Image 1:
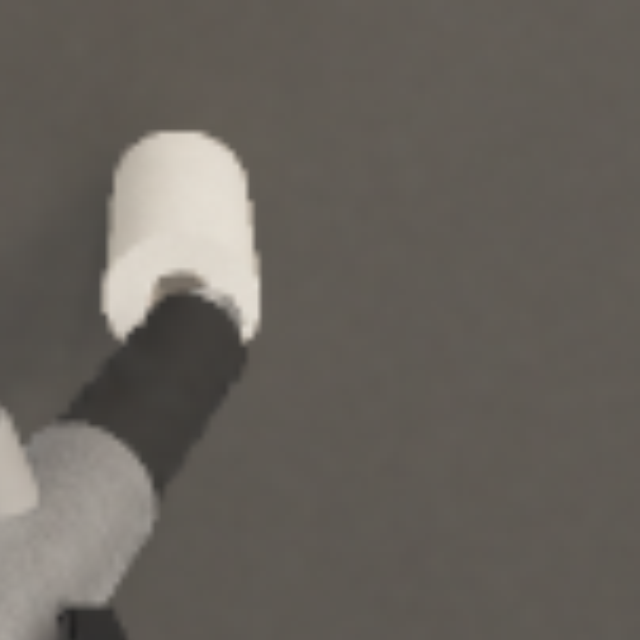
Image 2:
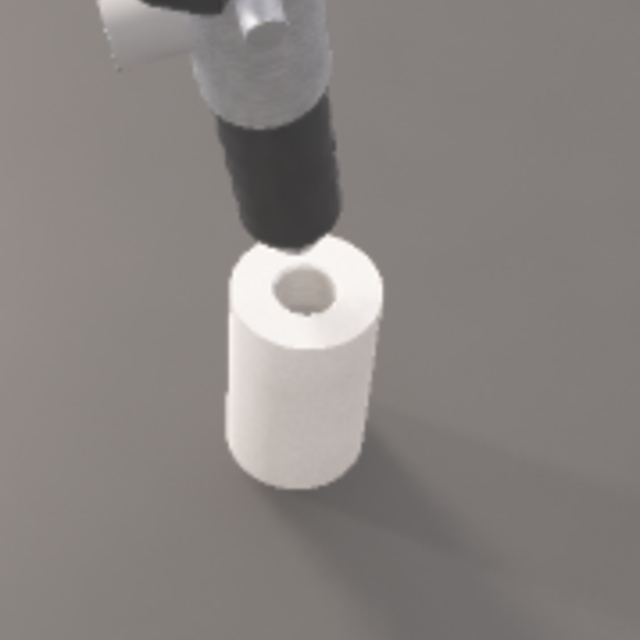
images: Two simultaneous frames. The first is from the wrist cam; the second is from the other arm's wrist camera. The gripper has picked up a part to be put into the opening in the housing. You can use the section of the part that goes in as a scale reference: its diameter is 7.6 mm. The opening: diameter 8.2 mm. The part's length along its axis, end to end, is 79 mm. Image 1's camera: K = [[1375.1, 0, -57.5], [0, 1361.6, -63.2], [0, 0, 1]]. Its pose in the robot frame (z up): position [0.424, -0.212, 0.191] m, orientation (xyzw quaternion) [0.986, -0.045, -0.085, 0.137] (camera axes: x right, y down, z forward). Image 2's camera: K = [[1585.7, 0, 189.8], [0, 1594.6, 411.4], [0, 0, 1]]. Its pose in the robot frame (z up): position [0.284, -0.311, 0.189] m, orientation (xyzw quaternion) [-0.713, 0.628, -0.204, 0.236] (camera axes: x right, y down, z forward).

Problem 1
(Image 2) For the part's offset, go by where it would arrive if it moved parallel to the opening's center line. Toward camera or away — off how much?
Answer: 3.9 mm away from the camera.
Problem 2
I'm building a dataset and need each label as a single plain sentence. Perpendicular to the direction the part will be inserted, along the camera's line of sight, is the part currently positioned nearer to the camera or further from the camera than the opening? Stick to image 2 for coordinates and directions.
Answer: It is positioned further from the camera.
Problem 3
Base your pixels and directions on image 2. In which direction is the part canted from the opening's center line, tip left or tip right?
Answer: right
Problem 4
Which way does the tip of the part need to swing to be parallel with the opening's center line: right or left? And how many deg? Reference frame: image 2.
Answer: left, 6°
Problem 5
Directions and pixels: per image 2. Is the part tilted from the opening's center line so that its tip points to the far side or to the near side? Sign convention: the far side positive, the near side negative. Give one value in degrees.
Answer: 19
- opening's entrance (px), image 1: (181, 301)
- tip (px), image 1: (213, 315)
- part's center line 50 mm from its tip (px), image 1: (45, 546)
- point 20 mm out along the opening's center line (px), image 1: (183, 393)
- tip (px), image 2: (295, 229)
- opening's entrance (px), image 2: (306, 289)
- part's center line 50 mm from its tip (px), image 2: (253, 16)
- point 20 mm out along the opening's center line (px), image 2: (315, 179)
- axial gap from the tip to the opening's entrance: 0.69 cm
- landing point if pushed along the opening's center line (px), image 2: (292, 265)
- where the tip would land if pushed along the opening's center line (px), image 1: (211, 286)
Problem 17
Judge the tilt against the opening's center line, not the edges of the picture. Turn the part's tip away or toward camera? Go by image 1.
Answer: toward
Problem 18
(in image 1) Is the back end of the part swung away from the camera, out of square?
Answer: No
